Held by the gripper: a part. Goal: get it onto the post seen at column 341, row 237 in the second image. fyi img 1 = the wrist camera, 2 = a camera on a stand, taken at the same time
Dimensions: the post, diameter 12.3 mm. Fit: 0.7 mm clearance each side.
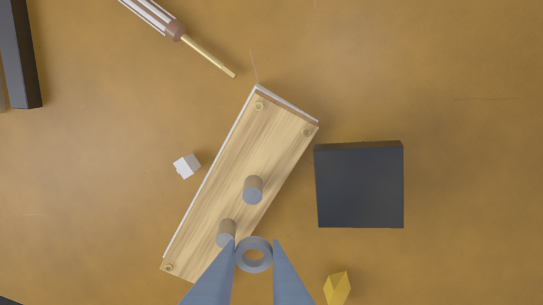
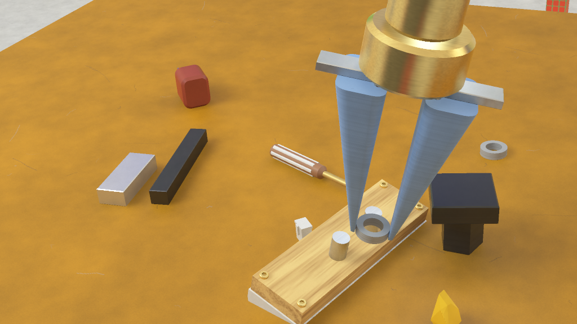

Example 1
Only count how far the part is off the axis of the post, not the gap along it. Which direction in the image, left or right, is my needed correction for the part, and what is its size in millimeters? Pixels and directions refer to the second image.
Left, 19.3 mm
